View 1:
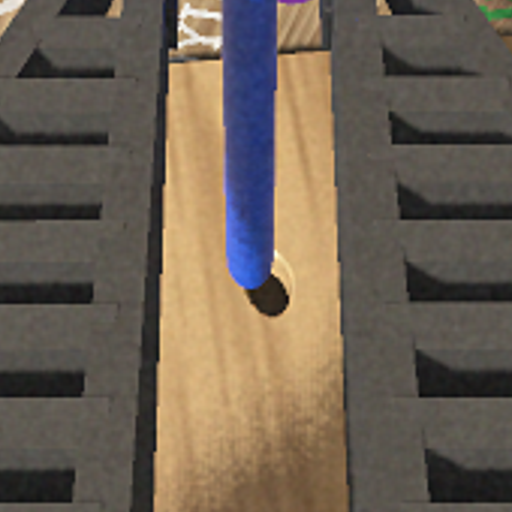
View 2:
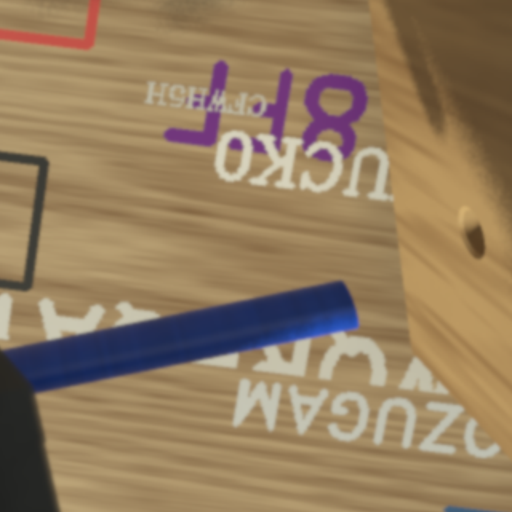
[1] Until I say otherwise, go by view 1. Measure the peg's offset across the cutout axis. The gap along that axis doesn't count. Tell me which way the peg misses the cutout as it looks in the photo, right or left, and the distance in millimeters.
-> Left, 2.3 millimeters

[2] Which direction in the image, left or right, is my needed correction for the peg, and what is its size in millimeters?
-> Right, 2.3 mm

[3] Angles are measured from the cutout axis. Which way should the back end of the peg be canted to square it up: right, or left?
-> It should be canted right.

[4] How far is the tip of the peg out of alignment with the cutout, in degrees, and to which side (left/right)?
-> 2.2 degrees, right

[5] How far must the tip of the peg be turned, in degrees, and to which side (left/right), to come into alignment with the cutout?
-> 2.2 degrees, left

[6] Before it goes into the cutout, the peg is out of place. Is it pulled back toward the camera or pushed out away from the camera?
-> Pulled back

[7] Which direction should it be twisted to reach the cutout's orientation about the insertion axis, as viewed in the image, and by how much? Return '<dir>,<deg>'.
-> counterclockwise,7.9

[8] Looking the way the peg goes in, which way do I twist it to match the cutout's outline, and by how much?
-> Counterclockwise, 7.9°
